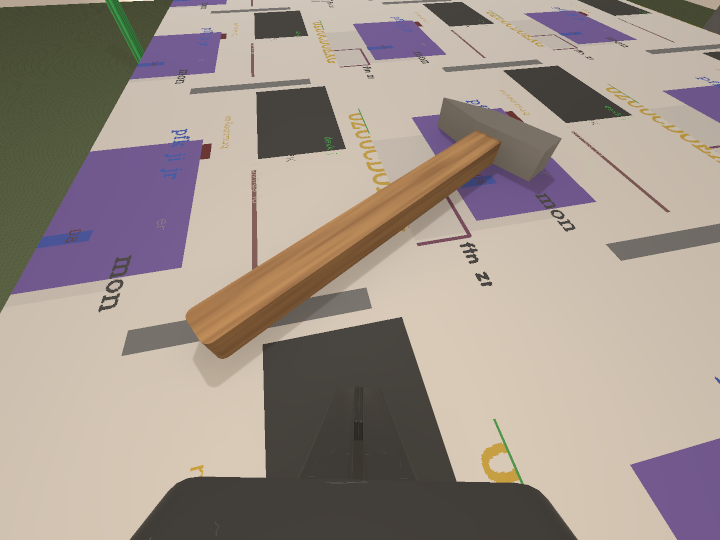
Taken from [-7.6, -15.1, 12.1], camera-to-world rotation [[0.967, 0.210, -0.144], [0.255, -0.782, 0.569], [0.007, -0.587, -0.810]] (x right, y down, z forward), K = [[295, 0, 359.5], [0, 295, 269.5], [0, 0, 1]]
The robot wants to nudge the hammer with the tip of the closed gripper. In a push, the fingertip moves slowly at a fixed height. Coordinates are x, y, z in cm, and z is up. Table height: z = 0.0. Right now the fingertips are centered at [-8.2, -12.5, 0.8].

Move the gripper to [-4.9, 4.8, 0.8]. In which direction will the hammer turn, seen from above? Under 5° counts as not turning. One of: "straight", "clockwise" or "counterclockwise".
clockwise

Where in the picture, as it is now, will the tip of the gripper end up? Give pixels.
[471, 148]

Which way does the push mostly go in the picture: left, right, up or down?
up

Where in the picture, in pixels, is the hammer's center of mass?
[485, 148]
